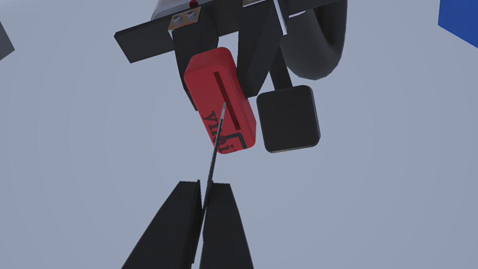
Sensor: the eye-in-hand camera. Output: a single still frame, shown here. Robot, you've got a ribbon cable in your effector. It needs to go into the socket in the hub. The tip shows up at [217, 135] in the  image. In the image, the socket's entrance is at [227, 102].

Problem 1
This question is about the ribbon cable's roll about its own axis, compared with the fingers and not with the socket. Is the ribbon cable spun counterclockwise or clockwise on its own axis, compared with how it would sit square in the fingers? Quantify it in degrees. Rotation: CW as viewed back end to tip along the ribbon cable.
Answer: 11 deg clockwise
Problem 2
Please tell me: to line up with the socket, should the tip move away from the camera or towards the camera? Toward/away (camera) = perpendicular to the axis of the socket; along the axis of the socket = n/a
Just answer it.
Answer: Away
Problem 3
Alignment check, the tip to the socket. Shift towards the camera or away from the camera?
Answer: Away
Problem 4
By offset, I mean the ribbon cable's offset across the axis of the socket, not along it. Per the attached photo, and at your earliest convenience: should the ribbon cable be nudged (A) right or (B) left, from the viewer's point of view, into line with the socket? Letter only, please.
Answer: A
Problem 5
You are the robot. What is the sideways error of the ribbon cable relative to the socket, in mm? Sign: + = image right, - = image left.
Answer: -1 mm
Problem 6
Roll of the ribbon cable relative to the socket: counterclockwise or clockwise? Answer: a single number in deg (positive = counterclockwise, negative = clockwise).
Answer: -31
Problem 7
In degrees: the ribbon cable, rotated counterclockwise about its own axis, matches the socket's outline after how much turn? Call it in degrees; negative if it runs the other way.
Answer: 31
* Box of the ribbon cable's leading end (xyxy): [210, 102, 226, 165]
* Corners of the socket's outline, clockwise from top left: [213, 72], [218, 71], [240, 129], [236, 130]
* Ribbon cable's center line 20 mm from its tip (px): [210, 173]
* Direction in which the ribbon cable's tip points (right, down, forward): [0.06, -0.54, 0.84]
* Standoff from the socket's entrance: 29 mm
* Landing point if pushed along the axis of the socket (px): [225, 96]
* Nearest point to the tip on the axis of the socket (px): [220, 141]
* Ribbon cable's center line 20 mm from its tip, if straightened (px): [210, 173]
